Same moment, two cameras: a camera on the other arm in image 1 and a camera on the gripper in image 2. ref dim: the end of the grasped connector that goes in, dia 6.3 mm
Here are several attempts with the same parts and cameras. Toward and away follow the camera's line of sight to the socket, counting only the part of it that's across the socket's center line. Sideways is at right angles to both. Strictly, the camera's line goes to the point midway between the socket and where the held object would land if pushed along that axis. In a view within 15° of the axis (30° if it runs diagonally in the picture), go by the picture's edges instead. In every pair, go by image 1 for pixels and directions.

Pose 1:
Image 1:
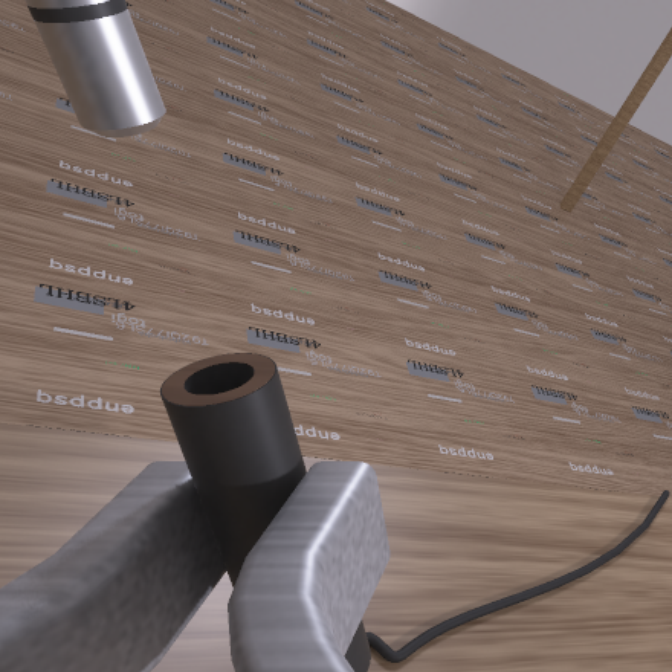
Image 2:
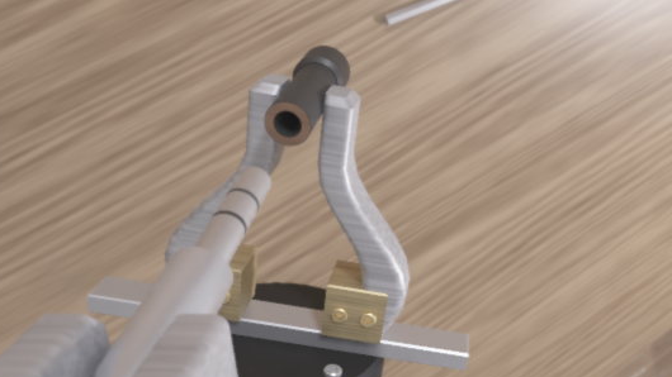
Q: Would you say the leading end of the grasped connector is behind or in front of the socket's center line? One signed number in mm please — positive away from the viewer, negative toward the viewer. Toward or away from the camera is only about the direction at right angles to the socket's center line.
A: -2

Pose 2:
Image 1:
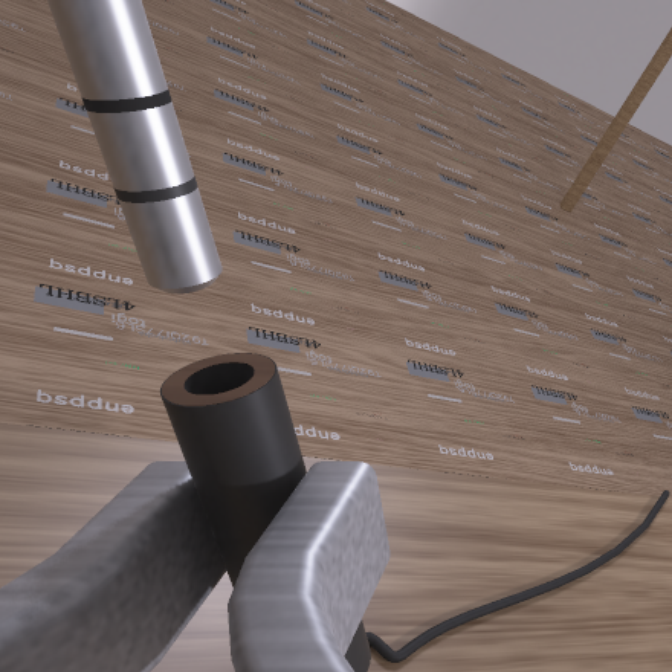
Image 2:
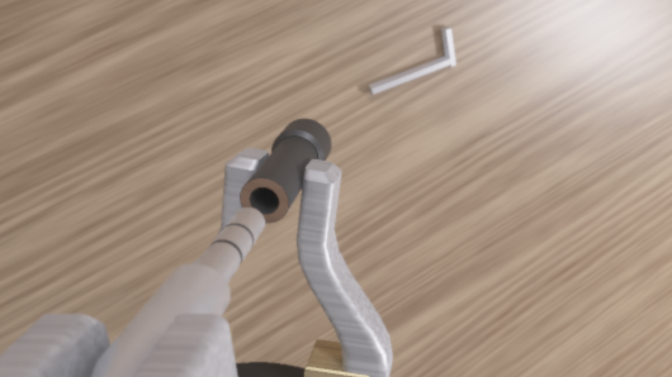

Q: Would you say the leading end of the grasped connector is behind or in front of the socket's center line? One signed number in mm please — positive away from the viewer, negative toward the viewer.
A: 0

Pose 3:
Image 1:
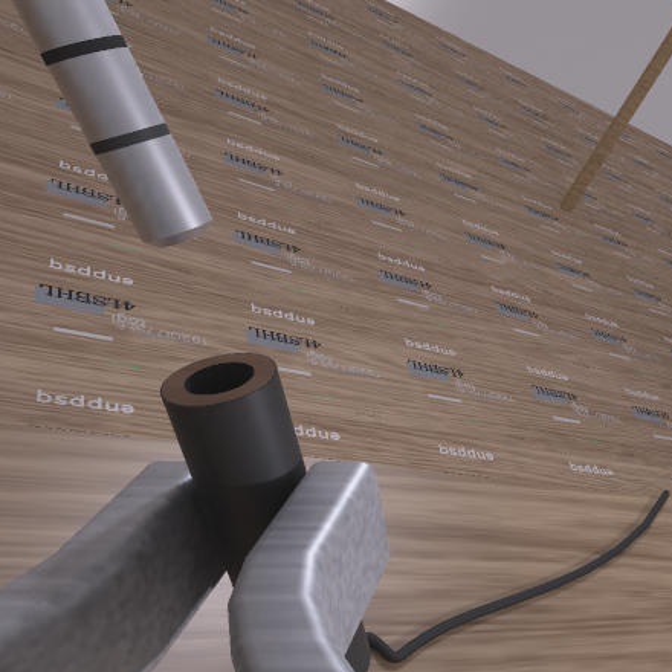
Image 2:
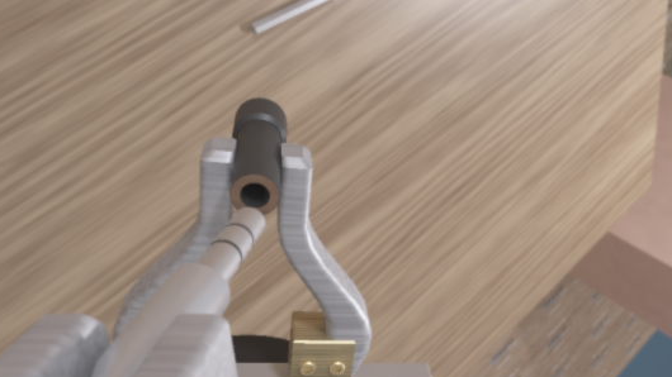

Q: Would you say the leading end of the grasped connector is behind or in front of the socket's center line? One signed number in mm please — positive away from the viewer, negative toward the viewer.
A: 2
